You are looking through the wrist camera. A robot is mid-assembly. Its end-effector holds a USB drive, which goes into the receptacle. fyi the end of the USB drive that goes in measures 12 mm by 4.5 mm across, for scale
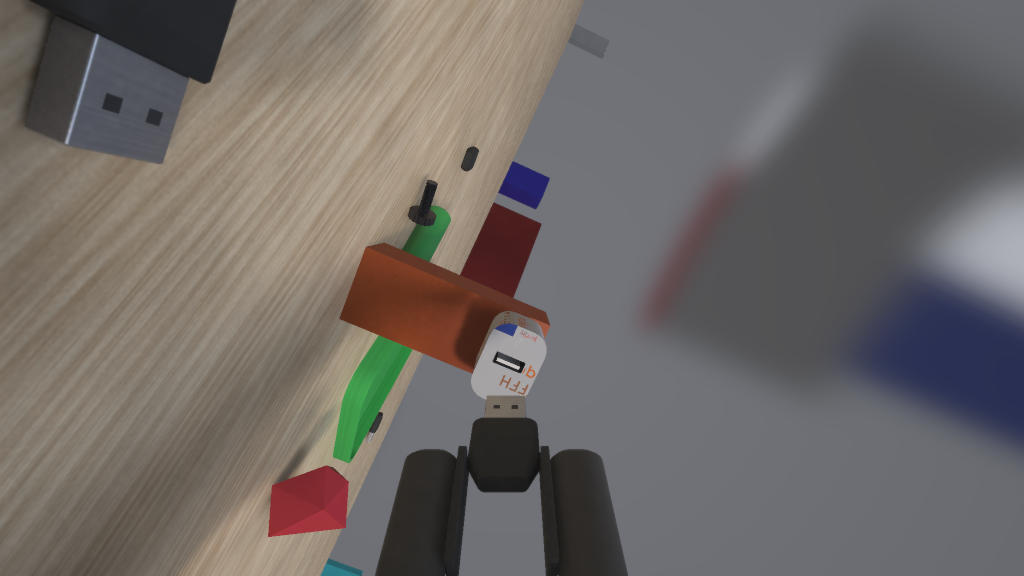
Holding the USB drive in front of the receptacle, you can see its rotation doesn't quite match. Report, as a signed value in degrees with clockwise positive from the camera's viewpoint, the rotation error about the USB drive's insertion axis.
-24 degrees
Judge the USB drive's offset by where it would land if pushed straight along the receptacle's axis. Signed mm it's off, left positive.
0.7 mm
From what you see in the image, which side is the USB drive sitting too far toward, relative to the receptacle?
The left
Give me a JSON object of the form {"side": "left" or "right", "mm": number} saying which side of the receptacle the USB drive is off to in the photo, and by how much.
{"side": "left", "mm": 0.7}
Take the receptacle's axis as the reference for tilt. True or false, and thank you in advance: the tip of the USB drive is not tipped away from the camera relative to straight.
True
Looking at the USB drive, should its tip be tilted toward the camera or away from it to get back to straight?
away
